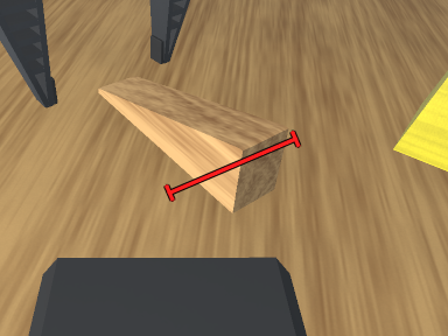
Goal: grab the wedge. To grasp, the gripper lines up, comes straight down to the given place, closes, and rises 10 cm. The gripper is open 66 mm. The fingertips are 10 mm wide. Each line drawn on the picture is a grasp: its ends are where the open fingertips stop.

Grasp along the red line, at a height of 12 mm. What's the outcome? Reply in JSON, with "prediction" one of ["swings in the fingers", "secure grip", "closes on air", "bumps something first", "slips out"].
{"prediction": "secure grip"}
